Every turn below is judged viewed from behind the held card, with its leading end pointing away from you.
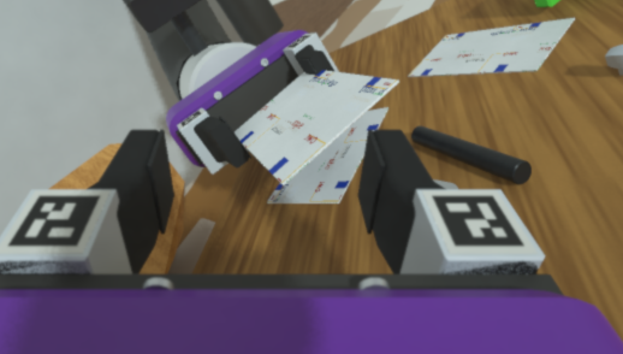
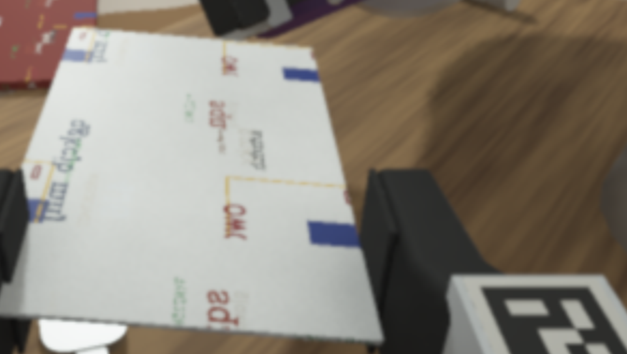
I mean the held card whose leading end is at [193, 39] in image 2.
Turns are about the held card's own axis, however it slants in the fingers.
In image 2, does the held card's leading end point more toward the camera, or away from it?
Away
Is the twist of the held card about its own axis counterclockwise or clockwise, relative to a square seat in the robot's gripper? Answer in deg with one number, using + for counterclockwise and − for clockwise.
-5
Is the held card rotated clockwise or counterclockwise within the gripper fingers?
Clockwise
